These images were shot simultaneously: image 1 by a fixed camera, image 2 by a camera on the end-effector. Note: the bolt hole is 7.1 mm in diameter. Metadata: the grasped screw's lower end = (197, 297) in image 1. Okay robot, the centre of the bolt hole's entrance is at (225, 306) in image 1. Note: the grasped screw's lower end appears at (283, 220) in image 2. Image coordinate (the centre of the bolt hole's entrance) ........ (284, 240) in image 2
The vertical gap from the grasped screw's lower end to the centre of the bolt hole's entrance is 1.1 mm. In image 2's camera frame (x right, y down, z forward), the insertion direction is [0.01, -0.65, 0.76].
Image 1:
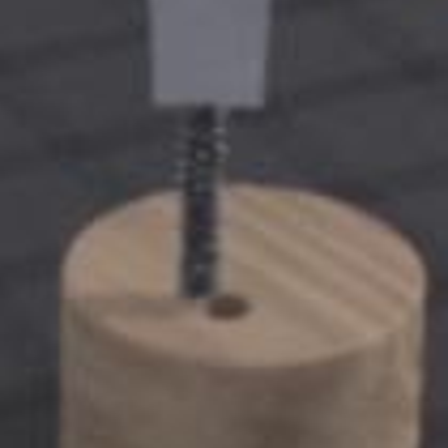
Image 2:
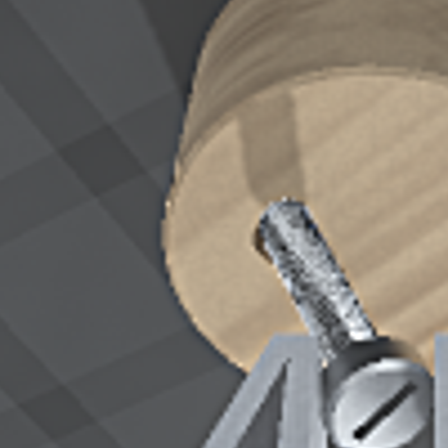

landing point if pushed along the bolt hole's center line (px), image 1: (197, 305)
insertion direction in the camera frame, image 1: [-0.02, 0.95, 0.32]
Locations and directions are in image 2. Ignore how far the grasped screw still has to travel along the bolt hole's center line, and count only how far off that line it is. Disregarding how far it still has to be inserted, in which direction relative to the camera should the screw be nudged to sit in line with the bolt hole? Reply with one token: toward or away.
away
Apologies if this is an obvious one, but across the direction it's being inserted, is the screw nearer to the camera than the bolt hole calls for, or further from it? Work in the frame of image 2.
nearer
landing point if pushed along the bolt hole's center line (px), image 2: (284, 214)
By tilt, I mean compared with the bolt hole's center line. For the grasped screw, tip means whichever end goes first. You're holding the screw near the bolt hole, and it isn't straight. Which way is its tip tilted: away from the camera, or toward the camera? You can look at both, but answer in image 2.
away
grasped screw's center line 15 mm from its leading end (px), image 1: (200, 181)
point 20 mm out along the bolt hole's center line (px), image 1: (228, 168)
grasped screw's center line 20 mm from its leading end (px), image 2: (340, 328)
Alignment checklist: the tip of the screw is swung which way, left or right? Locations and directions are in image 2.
left
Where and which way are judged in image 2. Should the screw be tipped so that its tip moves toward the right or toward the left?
Its tip should move toward the right.
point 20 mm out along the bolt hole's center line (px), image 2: (270, 356)
